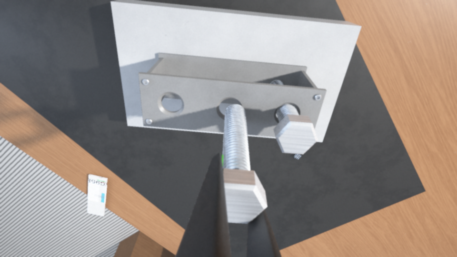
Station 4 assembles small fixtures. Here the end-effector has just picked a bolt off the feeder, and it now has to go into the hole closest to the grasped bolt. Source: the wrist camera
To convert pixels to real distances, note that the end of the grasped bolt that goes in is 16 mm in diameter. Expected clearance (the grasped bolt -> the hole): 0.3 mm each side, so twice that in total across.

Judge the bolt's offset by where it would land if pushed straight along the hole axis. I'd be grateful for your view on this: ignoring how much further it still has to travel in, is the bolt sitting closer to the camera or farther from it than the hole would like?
farther

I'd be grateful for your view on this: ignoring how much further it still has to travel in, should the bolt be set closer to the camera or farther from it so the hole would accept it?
closer

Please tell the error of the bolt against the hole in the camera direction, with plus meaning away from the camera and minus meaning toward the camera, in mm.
+2.2 mm

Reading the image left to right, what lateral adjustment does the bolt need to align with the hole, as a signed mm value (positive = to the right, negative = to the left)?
-4.5 mm

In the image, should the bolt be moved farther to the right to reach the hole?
No
